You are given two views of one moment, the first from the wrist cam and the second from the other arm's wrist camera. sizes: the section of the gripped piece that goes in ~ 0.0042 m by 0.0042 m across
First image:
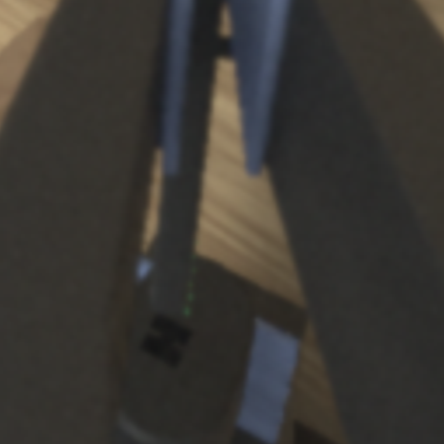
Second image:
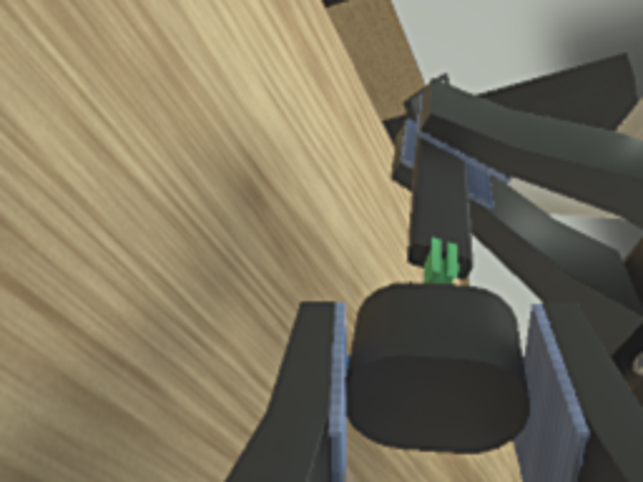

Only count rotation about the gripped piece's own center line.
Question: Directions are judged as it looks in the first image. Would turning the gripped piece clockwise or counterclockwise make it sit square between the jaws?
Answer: counterclockwise
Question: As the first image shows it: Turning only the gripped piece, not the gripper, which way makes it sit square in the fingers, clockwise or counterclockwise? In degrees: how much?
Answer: 11° counterclockwise
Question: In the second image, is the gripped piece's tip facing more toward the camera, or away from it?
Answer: toward
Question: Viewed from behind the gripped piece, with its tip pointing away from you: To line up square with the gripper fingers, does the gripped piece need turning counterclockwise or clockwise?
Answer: counterclockwise
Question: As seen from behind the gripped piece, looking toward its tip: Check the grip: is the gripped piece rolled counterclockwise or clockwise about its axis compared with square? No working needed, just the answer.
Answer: clockwise
